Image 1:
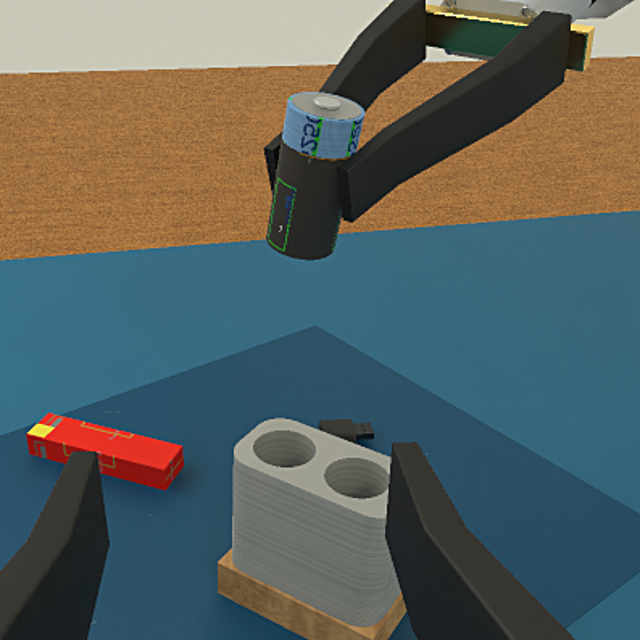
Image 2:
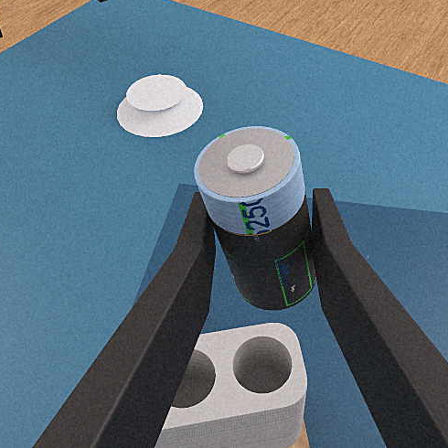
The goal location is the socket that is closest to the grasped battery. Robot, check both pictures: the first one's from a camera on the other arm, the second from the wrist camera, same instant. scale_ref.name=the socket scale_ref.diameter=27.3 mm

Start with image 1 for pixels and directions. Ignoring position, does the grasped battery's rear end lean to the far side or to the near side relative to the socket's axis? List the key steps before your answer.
If it were straight, the grasped battery would be seen about 69° from end-on
It's seen about 63° from end-on
Its rear end leans 69 - 63 = 6° to the near side, so its bottom points to the far side
So: Near side

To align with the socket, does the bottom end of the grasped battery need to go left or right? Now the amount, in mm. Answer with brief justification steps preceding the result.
Bottom at [300, 243], socket at [284, 448]
Gap along the axis ≈ 87.6 mm
Pushed straight in, it lands at [287, 434]
Its miss has a component of 1.8 px right
Scale that way ≈ 2.29 px/mm
Offset = 1.8 / 2.29 = 0.8 mm
So: Left, 0.8 mm

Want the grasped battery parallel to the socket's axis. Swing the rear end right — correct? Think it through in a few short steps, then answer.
Bottom at [300, 243]
50 mm back along its center line: [326, 105]
If it were straight, that would be at [309, 99]
The difference has a component of 17.3 px right
At about 3.0 px/mm, that's 17.3 / 3.0 = 5.8 mm
Its rear end leans asin(5.8 / 50) = 7° that way, so its bottom points left
So: No

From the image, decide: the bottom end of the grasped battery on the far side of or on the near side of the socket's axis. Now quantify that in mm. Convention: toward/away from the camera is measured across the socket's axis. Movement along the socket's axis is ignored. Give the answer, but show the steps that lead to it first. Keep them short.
Image 1: bottom at [300, 243], socket at [284, 448]
Image 2: bottom at [276, 274], socket at [262, 363]
Let g be the gap along the axis, d the offset away from image 1's camera, and s the offset to the right in image 1
s ≈ 0.8 mm
In image 1 it looks 77.1 mm out along the axis: 0.81 g + 0.59 d = 77.1
In image 2 it looks 26.6 mm out along the axis: 0.4 g - 0.74 d - 0.54 s = 26.6
Solving: g = 87.4 mm, d = 10.7 mm
So: Far side, 10.7 mm
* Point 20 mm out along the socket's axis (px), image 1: [287, 409]
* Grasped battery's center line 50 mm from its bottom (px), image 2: [245, 160]
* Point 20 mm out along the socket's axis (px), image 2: [261, 344]
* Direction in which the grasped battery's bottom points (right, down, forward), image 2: [0.16, 0.65, 0.74]
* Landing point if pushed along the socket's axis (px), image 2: [275, 382]

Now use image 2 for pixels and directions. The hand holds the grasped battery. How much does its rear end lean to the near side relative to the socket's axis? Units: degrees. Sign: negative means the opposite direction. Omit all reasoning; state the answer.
0

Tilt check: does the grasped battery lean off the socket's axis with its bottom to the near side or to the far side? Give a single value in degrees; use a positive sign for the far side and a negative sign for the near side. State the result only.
0
